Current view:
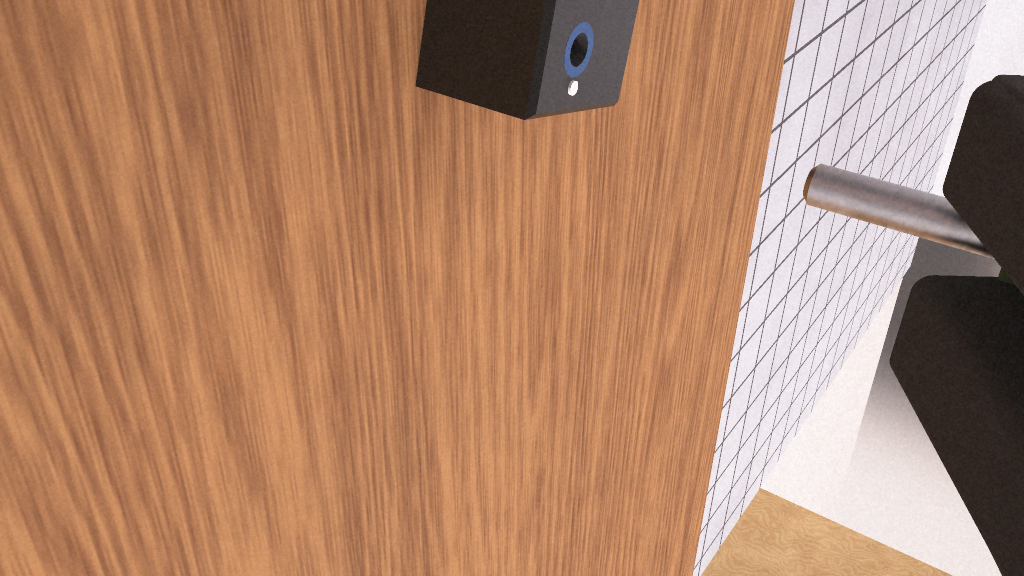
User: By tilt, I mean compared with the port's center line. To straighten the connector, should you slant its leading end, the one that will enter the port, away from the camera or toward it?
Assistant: away
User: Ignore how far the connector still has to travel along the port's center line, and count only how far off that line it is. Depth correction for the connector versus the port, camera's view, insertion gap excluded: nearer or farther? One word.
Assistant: farther
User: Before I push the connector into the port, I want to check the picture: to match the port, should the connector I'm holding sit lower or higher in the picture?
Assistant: higher
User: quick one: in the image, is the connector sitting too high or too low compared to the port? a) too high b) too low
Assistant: b
